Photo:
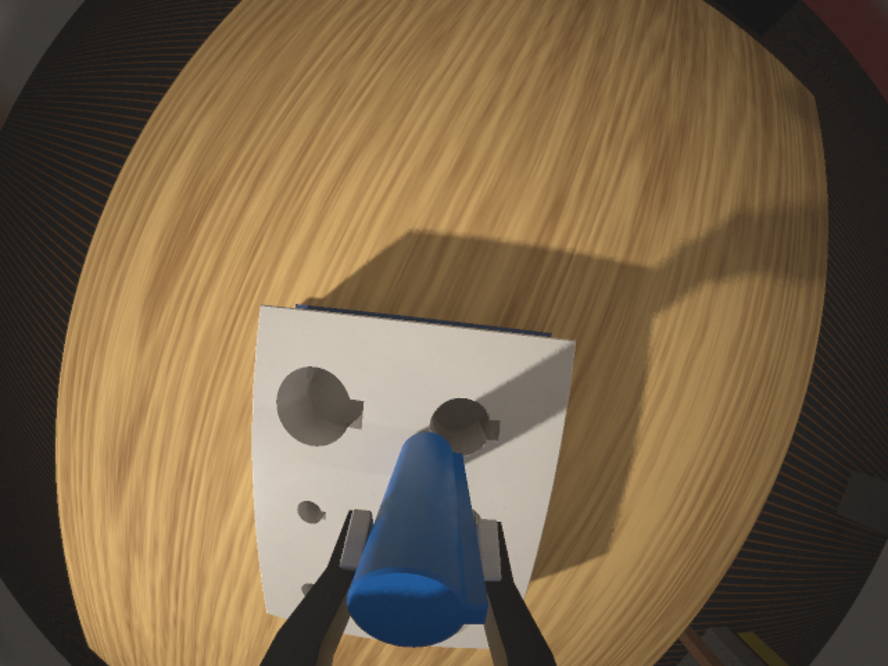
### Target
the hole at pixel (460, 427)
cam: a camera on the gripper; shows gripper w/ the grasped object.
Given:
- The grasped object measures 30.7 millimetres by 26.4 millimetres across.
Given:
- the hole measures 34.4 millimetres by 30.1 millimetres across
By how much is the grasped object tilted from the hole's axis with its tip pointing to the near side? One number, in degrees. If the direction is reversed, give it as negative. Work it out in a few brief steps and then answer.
If it were straight, the grasped object would be seen about 19° from end-on
It's seen about 19° from end-on
Its back end leans 19 - 19 = 0°
=> 0
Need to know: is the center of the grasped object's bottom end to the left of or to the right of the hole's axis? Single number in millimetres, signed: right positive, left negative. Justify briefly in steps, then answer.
Tip at (426, 456), hole at (460, 427)
Gap along the axis ≈ 1.4 mm
Pushed straight in, it lands at (426, 455)
Its miss has a component of 34.3 px left
Scale that way ≈ 2.01 px/mm
Offset = 34.3 / 2.01 = 17.1 mm
=> -17.1
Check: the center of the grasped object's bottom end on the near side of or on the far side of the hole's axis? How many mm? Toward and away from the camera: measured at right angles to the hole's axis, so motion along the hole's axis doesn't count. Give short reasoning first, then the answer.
Tip at (426, 456), hole at (460, 427)
Gap along the axis ≈ 1.4 mm
Pushed straight in, it lands at (426, 455)
Its miss has a component of 27.6 px to the far side
Scale that way ≈ 1.9 px/mm
Offset = 27.6 / 1.9 = 14.5 mm
=> 14.5 mm to the far side
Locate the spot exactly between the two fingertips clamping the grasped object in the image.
(424, 529)
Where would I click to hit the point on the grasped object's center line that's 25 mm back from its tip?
(424, 475)
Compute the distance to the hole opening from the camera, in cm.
17.8 cm
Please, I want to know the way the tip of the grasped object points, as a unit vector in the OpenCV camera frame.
[0.00, 0.01, 1.00]
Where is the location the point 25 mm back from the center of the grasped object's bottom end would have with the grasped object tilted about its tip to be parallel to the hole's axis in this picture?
(424, 475)
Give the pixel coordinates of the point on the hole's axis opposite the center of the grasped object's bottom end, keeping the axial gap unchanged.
(460, 428)
